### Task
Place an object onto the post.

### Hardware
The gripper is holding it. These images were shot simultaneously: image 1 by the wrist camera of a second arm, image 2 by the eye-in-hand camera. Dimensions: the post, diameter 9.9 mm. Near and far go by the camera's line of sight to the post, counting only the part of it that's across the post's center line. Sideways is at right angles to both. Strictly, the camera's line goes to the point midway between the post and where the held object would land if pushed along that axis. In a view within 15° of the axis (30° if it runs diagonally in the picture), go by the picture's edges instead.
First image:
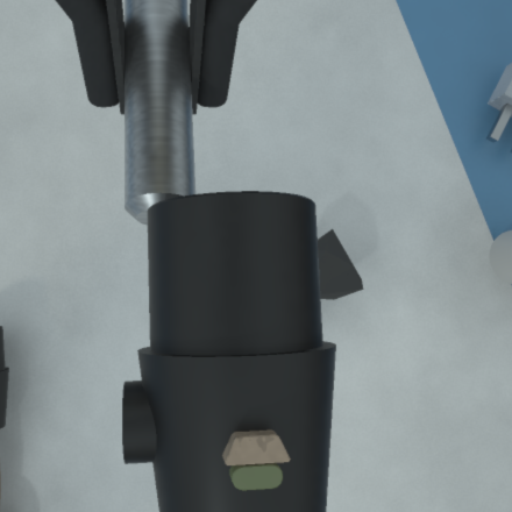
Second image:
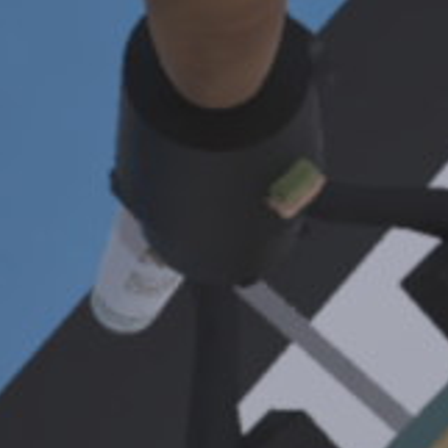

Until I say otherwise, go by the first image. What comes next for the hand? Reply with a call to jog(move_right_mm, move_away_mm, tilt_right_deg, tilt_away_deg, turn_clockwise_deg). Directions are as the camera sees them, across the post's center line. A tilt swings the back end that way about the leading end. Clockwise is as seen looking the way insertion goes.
jog(-9.0, 8.4, 1, -12, 0)
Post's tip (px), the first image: (160, 217)
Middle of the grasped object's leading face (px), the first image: (230, 207)
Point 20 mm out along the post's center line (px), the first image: (163, 367)
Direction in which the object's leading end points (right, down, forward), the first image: [-0.03, -0.99, 0.10]
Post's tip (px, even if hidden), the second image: (218, 116)
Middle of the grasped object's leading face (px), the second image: (221, 206)
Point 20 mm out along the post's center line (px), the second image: (243, 67)
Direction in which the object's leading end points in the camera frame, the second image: [-0.07, 0.38, 0.92]
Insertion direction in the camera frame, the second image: [-0.22, 0.23, 0.95]
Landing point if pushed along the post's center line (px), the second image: (218, 210)
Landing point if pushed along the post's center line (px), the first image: (229, 190)
